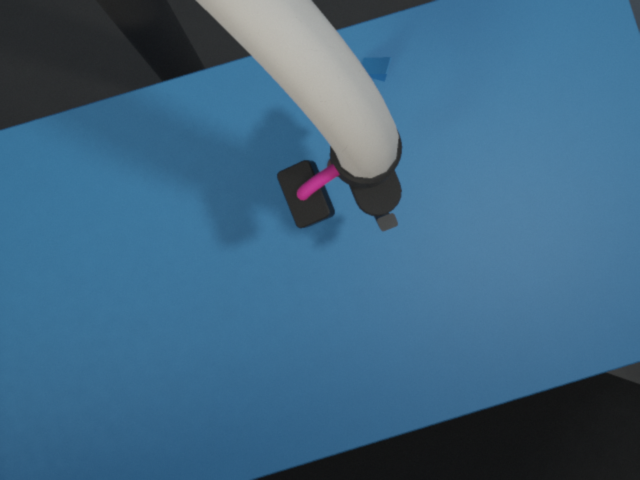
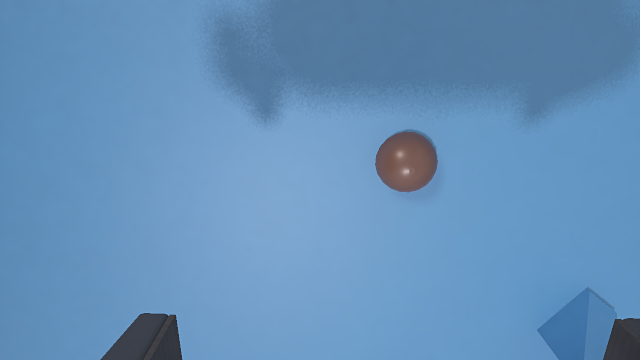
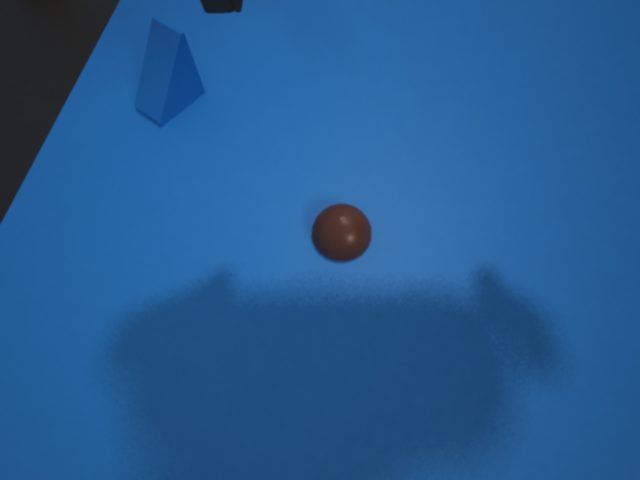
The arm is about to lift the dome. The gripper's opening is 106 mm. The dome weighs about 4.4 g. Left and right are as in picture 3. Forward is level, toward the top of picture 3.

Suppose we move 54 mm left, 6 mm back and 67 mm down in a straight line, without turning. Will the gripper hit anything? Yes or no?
No
